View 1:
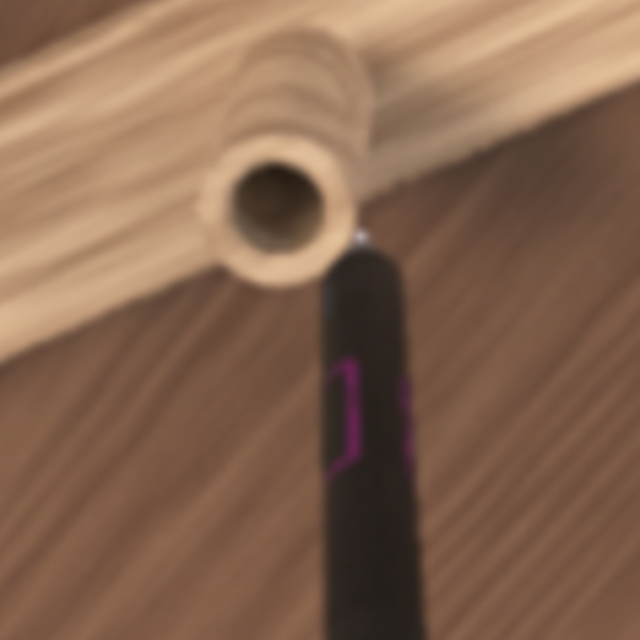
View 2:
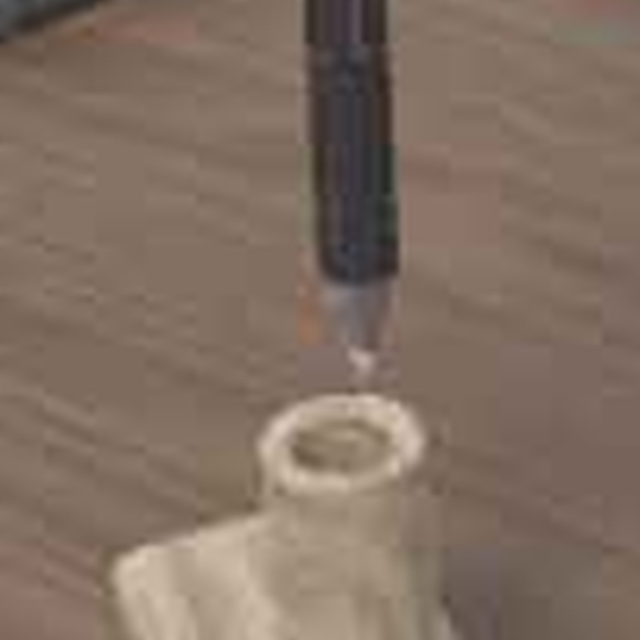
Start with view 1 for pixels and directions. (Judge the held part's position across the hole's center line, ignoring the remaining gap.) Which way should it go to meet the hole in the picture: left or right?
Left

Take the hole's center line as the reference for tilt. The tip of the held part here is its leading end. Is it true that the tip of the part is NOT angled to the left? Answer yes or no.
no

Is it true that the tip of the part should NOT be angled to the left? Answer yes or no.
yes
